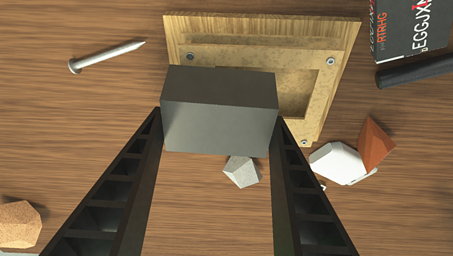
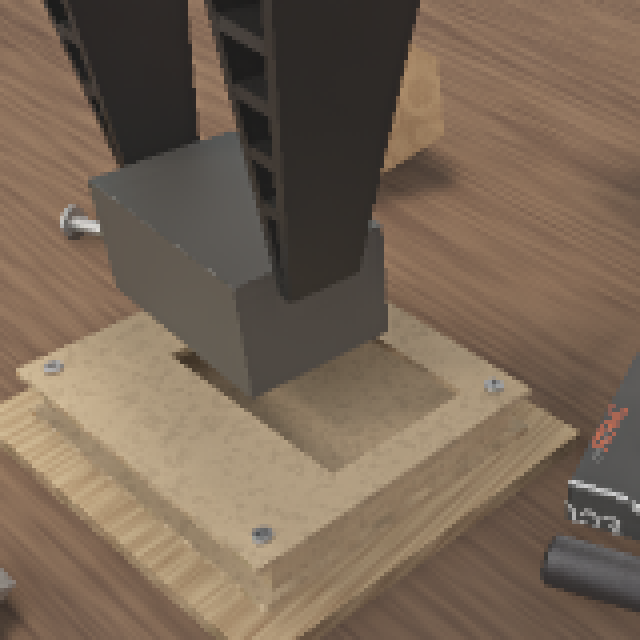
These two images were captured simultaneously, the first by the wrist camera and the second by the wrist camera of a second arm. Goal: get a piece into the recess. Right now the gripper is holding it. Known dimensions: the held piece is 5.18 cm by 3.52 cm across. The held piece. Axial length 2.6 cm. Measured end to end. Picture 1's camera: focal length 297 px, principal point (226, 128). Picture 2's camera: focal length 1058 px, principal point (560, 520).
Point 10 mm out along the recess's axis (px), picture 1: (264, 107)
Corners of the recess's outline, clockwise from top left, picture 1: (214, 65), (319, 69), (304, 119), (215, 116)

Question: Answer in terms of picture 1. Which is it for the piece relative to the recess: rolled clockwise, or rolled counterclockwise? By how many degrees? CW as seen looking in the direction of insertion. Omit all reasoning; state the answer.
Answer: 3 degrees clockwise
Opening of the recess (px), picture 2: (316, 373)
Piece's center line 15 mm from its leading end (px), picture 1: (218, 115)
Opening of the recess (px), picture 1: (263, 94)
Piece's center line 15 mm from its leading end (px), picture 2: (241, 250)
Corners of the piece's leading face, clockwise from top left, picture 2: (116, 288), (249, 234), (388, 332), (252, 400)

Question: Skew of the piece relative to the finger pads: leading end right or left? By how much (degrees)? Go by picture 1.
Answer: 0 degrees
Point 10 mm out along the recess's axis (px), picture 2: (311, 335)

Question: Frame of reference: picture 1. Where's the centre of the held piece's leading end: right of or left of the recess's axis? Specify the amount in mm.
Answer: 23.1 mm left

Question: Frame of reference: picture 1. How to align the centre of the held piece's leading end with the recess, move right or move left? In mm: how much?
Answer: 23.1 mm right

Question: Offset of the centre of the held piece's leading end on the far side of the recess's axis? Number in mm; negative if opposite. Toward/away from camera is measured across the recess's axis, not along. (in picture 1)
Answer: -3.0
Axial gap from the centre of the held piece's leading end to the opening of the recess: 3.6 mm
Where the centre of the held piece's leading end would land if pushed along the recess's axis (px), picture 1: (220, 90)
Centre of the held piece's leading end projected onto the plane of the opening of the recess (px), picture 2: (253, 323)
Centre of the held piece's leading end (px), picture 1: (220, 95)
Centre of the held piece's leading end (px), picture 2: (251, 310)

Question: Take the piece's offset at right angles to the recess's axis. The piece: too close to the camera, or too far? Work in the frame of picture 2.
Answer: Too far

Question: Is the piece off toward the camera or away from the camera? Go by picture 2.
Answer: away from the camera
